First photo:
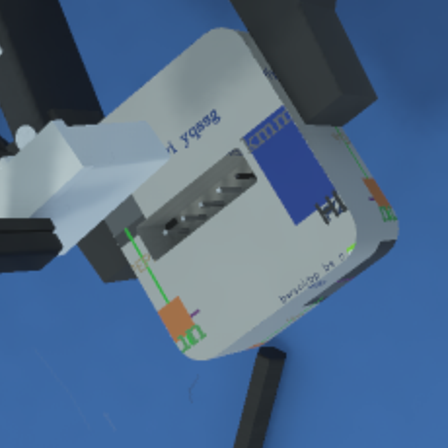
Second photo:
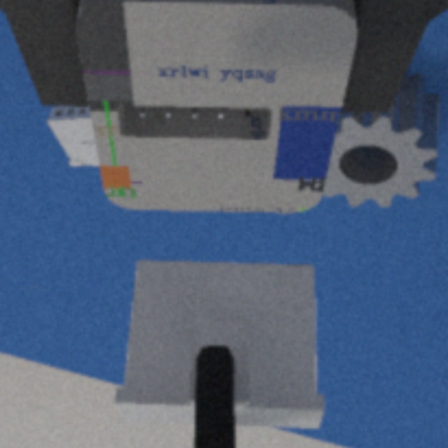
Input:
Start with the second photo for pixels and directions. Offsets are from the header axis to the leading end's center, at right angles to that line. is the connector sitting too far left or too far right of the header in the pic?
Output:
too far right

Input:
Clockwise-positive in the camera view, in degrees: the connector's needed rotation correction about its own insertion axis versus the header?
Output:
2°

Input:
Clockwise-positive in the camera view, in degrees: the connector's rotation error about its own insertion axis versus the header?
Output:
-2°

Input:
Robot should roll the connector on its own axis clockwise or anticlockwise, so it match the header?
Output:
clockwise

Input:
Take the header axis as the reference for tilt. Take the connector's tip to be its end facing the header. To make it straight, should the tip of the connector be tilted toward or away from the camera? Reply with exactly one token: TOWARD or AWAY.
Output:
AWAY

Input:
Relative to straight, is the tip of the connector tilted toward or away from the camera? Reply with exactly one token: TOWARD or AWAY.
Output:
TOWARD

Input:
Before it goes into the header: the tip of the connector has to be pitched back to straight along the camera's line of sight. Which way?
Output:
Away from the lens
